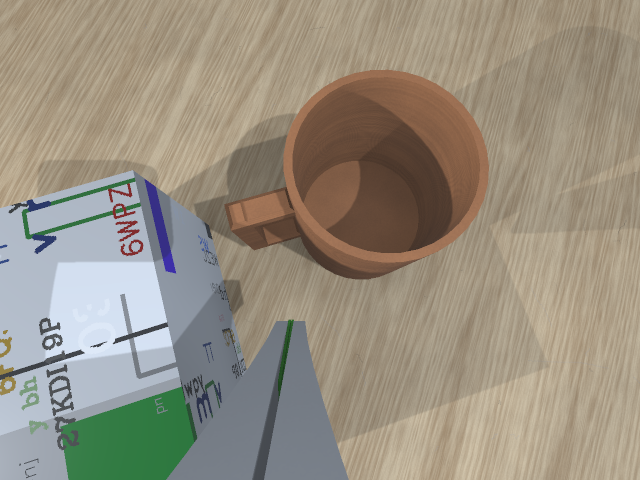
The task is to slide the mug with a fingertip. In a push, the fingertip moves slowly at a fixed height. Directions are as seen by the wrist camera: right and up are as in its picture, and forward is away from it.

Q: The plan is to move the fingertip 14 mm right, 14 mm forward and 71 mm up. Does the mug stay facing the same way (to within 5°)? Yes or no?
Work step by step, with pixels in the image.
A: The push goes from (291, 334) to (328, 153).
In the image, it goes mostly up.
The center of mass is at (357, 202). Projected to the push's height, it's at (369, 171).
The push's line passes left of the center of mass.
Pushing up, left of the center of mass, turns it clockwise.
Answer: No

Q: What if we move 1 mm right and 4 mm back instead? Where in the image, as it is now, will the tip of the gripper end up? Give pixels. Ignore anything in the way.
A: (292, 337)

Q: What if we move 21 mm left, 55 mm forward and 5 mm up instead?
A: (261, 296)
